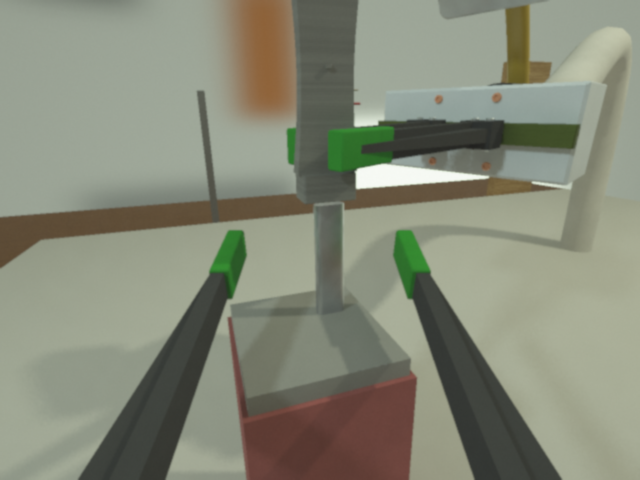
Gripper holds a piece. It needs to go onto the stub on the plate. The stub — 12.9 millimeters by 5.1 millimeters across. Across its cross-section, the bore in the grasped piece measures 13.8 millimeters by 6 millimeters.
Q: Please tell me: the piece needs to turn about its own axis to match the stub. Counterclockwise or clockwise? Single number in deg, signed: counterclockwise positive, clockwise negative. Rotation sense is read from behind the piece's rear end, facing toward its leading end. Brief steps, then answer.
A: Across its leading end, its midline runs from (300, 200) to (350, 196)
Matched to the stub, that would run from (300, 200) to (350, 196)
So it's rolled about 0°
So: 0
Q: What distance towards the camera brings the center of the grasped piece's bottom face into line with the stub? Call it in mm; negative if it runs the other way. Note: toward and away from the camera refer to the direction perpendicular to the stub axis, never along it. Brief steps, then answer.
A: Leading end at (325, 198), stub at (328, 203)
Gap along the axis ≈ 3.1 mm
Pushed straight on, it lands at (325, 206)
Its miss has a component of 2.3 px towards the camera
Scale that way ≈ 0.54 px/mm
Offset = 2.3 / 0.54 = 4.3 mm
So: -4.3
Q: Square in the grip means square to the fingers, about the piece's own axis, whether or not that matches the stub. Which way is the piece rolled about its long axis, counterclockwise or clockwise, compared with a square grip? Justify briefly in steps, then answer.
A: Across its leading end, its midline runs from (300, 200) to (350, 196)
Square in the fingers, that would run from (306, 203) to (343, 193)
So it's rolled about 27° clockwise
So: Clockwise
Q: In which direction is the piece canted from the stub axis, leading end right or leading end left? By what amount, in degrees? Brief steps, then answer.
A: Leading end at (325, 198)
50 mm back along its center line: (325, 57)
If it were straight, that would be at (323, 58)
The difference has a component of 1.8 px right
At about 2.86 px/mm, that's 1.8 / 2.86 = 0.6 mm
Its rear end leans asin(0.6 / 50) = 1° that way, so its leading end points left
So: Left, 1 degree
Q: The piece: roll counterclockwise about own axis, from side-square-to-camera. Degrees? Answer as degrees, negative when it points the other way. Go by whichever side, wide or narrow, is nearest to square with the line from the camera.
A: 19
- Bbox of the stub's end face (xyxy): [313, 201, 343, 205]
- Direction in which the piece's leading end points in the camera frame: [0.01, 0.94, 0.35]
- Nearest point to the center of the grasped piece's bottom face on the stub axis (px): (328, 196)
